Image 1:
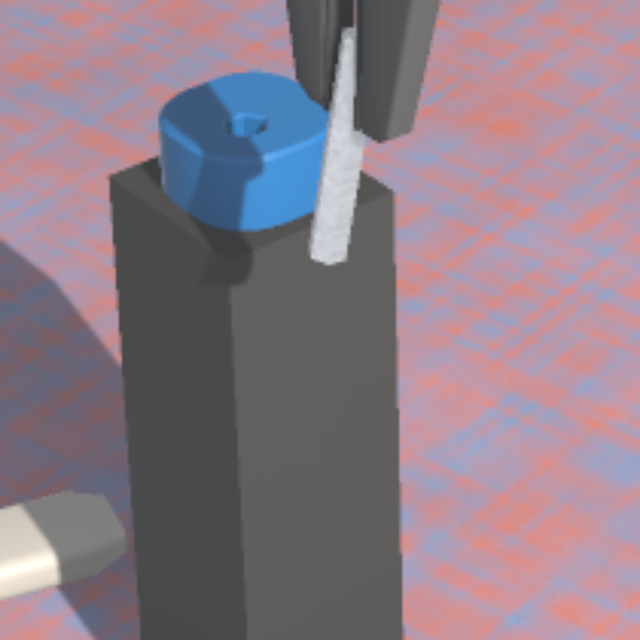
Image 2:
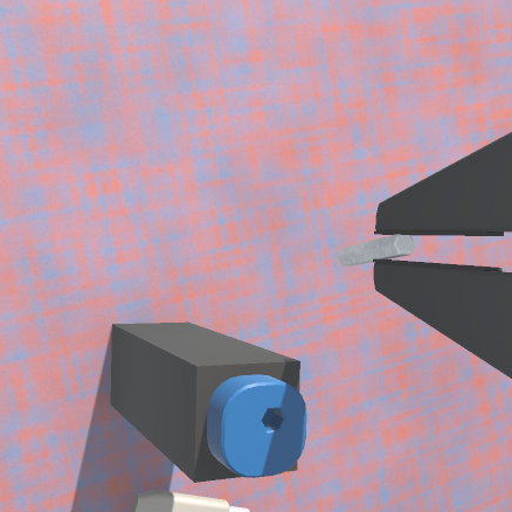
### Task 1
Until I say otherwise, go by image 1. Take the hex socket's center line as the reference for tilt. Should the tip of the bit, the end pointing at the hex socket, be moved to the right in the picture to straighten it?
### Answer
Yes
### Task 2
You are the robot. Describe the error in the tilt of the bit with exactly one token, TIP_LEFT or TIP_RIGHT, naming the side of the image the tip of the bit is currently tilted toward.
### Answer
TIP_LEFT
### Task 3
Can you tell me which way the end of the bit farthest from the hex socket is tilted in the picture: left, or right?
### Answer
Right
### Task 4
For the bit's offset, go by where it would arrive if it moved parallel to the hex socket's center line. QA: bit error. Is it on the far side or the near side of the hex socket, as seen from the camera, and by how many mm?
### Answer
Near side, 41.8 mm
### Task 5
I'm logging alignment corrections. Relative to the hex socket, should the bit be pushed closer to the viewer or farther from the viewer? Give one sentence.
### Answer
It should be pushed farther from the viewer.
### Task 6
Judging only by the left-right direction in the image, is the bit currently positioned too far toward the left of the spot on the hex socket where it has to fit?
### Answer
No
